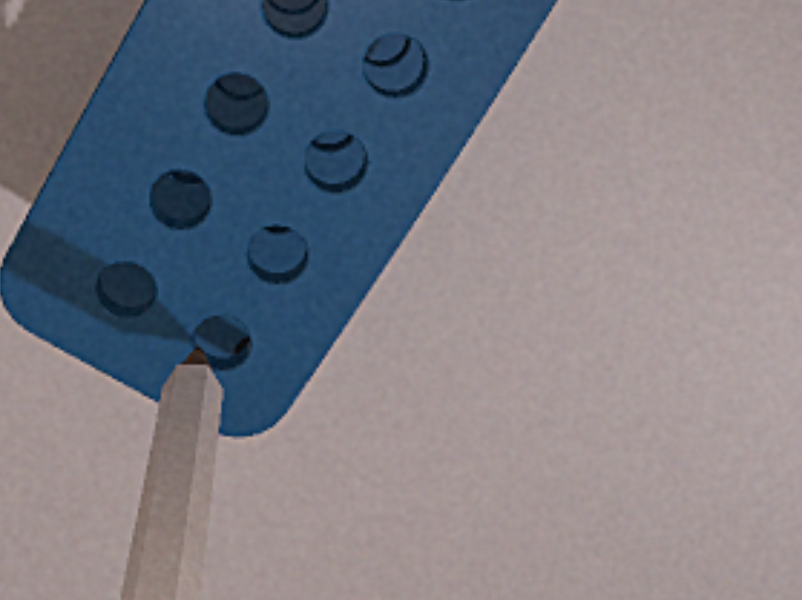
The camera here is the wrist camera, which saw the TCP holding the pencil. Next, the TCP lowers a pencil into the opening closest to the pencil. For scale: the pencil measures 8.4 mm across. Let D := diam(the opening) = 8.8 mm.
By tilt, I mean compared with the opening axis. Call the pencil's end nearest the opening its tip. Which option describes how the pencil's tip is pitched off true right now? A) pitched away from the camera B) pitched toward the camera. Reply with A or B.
B
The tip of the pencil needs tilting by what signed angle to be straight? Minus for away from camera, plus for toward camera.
-3.4°
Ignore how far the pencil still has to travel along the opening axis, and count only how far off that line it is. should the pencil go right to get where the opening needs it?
yes
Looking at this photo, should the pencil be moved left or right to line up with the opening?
It should be moved right.
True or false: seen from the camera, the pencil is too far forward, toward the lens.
False
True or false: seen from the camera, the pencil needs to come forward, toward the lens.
True
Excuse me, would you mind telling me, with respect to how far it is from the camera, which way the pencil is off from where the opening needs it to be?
Too far from the camera
